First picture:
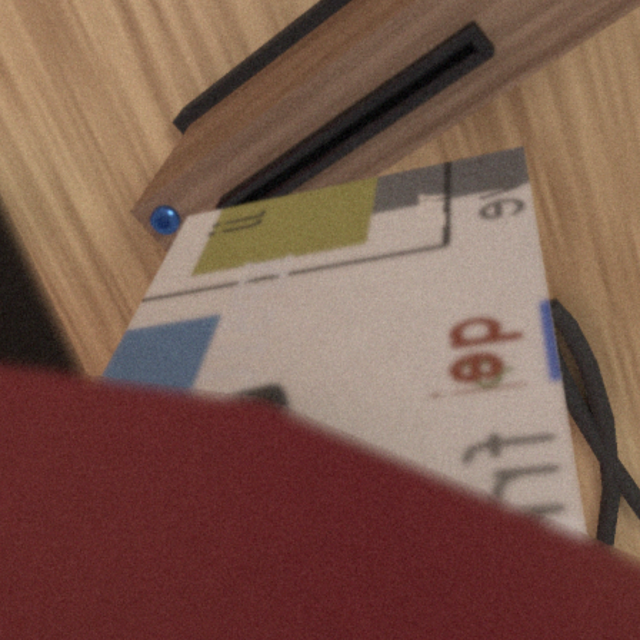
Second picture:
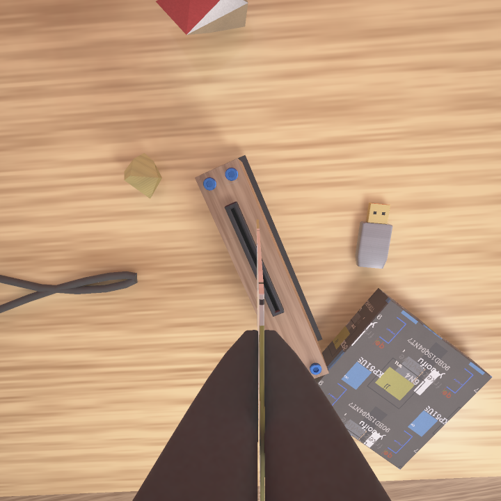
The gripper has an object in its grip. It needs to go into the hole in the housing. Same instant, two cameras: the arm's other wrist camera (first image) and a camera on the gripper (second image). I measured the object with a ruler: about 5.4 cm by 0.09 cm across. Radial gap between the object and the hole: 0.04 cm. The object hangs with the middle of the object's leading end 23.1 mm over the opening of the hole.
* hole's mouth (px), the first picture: (343, 137)
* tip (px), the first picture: (346, 185)
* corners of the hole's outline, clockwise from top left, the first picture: (232, 208), (466, 47), (472, 55), (238, 214)
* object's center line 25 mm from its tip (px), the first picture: (327, 268)
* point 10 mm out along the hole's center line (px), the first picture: (336, 161)
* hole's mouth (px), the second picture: (255, 261)
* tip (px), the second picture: (258, 283)
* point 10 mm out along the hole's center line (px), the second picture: (254, 266)
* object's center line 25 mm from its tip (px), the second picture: (258, 306)
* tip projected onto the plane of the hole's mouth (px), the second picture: (258, 269)
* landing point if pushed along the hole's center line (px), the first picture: (364, 125)
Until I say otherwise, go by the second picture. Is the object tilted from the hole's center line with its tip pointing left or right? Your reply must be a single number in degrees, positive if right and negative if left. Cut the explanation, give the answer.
-1
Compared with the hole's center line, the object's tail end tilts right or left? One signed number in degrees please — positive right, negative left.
+1
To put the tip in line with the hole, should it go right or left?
left
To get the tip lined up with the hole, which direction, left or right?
left
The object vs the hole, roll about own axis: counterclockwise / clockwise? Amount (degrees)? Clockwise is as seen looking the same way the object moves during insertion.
23° clockwise
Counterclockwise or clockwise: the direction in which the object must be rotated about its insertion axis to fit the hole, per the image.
counterclockwise
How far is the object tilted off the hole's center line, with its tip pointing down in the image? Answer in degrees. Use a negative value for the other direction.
-2
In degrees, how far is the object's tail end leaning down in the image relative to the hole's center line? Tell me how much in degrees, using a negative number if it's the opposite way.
+2
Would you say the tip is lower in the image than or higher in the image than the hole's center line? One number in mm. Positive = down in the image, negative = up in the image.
+4
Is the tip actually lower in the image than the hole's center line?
yes
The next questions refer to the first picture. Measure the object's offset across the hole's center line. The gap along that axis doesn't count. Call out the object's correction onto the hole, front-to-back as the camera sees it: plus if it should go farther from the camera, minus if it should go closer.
+3 mm
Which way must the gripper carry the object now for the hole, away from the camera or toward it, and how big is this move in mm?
Away from the camera, 3 mm.
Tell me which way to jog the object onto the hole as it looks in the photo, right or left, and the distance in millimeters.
Left, 3 millimeters
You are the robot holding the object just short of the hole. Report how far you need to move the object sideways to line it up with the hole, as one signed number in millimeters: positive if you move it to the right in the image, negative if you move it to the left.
-3 mm
